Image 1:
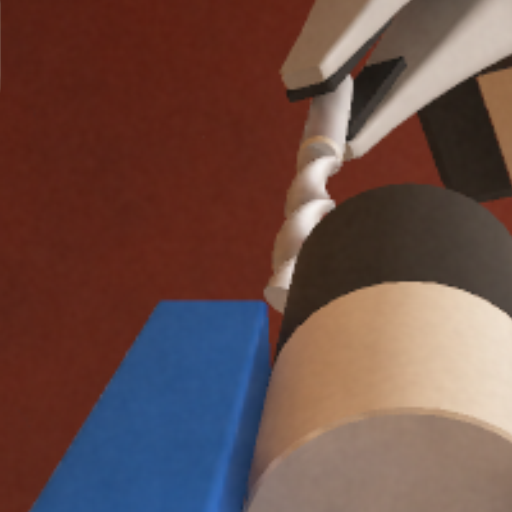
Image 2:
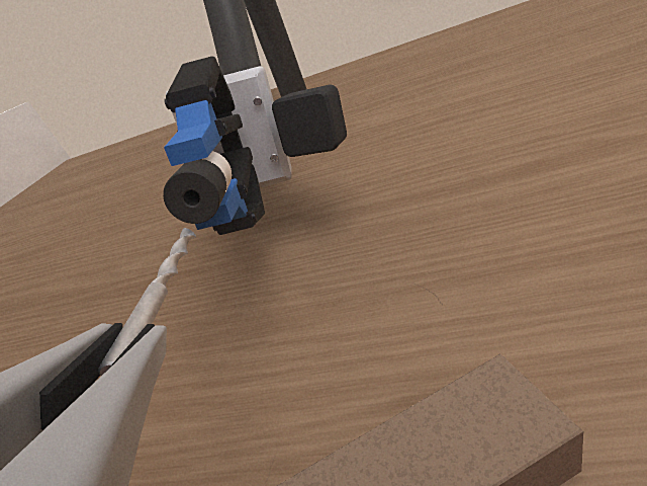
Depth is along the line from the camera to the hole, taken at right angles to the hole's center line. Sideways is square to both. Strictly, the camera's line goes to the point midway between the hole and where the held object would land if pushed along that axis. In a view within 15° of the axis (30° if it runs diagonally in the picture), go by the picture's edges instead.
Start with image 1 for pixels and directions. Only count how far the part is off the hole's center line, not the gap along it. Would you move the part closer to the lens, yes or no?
Yes
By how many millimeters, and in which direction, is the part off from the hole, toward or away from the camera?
5 mm away from the camera
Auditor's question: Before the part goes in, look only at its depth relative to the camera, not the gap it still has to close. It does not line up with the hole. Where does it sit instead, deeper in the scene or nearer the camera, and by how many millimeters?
Deeper in the scene, 5 mm
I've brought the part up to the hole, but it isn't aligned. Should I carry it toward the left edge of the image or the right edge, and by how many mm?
The right edge, 10 mm
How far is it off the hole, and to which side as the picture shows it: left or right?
10 mm to the left
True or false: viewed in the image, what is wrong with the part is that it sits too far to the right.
False
